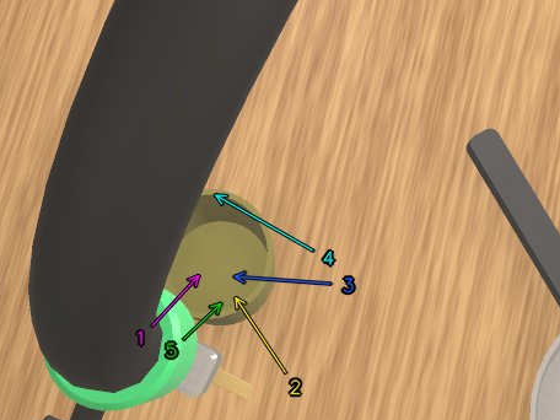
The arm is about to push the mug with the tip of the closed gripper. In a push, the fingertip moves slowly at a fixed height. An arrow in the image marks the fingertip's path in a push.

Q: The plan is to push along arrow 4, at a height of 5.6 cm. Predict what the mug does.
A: It slides, and turns counterclockwise by about 25° (seen from above).
